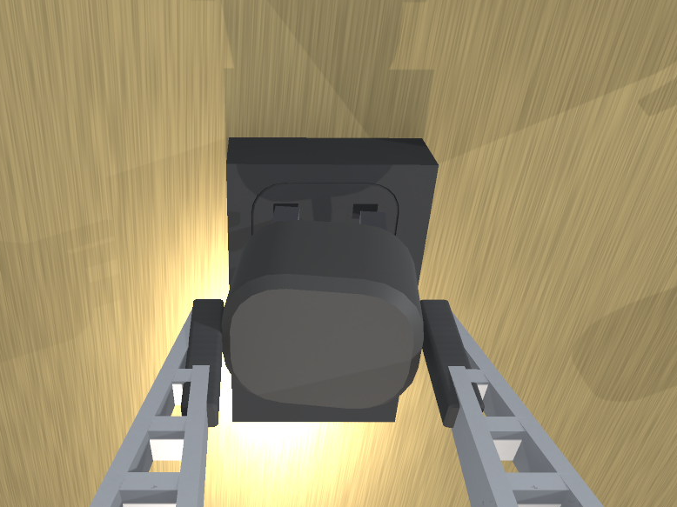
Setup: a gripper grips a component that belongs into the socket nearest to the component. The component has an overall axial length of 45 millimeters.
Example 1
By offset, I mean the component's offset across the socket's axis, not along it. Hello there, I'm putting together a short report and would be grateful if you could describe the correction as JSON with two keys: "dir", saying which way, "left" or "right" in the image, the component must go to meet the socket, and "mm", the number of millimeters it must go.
{"dir": "left", "mm": 1}

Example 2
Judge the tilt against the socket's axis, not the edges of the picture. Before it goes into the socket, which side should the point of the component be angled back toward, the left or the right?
It should be angled back toward the left.

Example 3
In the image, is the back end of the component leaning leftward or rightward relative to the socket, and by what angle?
Leftward, 7°

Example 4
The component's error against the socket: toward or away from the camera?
Toward

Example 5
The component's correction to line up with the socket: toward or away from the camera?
Away

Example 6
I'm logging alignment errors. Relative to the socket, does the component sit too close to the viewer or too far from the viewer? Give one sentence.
It sits too close to the viewer.

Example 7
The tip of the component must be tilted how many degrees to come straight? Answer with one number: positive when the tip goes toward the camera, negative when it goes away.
+2°

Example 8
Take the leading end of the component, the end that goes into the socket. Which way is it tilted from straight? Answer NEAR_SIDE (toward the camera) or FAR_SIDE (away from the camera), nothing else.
FAR_SIDE
